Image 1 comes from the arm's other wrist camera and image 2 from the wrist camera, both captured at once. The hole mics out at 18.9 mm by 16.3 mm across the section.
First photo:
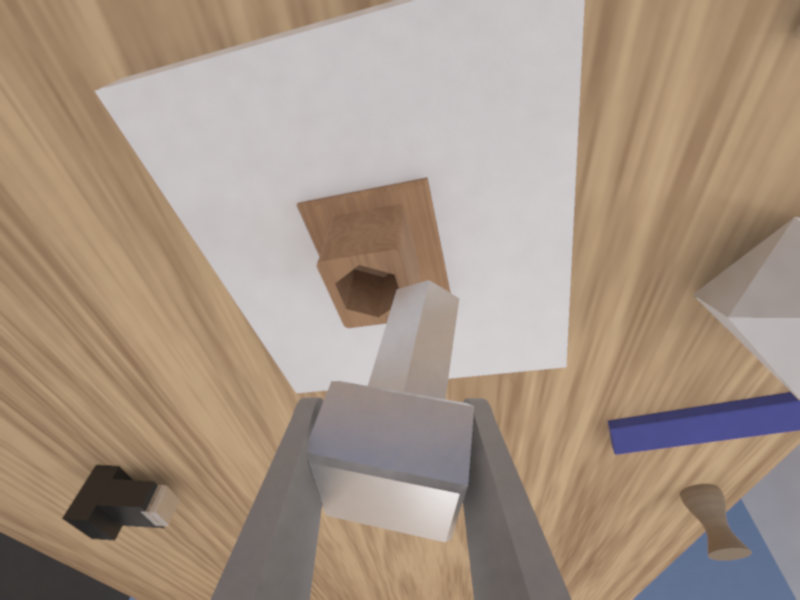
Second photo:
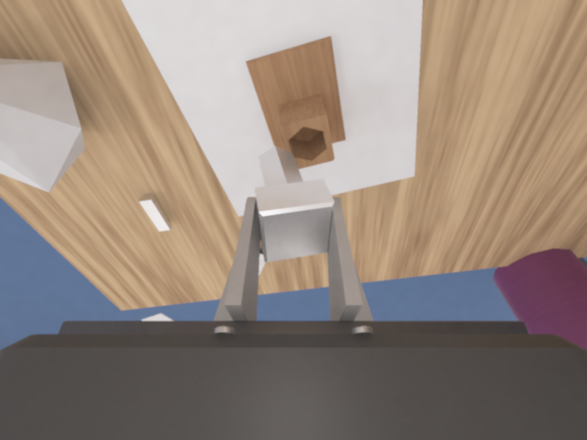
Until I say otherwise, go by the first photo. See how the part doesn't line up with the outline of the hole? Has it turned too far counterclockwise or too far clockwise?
clockwise
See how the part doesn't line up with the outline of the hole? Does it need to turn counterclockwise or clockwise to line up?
counterclockwise
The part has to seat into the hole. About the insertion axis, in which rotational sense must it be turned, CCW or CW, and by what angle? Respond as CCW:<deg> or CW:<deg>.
CCW:14
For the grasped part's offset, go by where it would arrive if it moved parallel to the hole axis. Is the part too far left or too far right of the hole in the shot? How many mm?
Right, 15.0 mm
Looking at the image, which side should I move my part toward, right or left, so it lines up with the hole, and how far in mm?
Left, 15.0 mm
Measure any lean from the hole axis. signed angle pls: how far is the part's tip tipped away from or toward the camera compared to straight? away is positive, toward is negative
-3°
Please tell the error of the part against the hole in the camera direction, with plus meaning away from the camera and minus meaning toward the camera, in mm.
-4.7 mm
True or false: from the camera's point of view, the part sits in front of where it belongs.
True
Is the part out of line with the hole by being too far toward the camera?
Yes
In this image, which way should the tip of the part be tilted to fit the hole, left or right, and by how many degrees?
Left, 8 degrees
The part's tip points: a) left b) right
b
